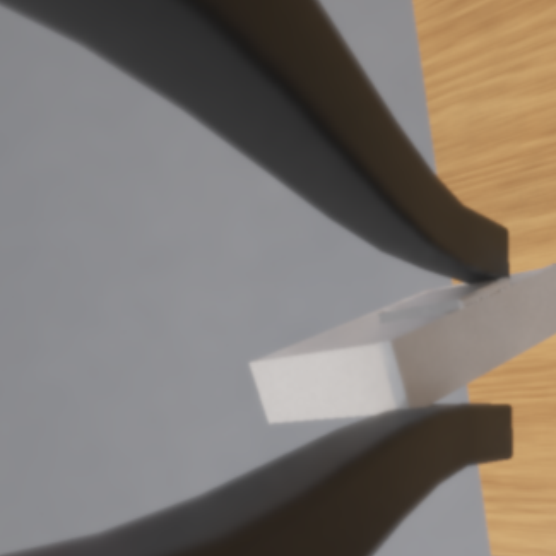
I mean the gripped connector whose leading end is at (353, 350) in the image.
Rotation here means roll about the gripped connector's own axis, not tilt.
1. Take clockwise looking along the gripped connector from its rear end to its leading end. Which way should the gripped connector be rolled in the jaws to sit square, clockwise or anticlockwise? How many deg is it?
19° clockwise
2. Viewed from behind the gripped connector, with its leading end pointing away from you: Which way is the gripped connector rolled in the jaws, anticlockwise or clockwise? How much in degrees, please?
19° anticlockwise
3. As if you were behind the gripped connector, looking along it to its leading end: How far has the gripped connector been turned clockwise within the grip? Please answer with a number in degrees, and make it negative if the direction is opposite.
-19
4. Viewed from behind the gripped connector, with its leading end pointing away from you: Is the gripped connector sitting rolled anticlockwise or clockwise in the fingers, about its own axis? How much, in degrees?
19° anticlockwise
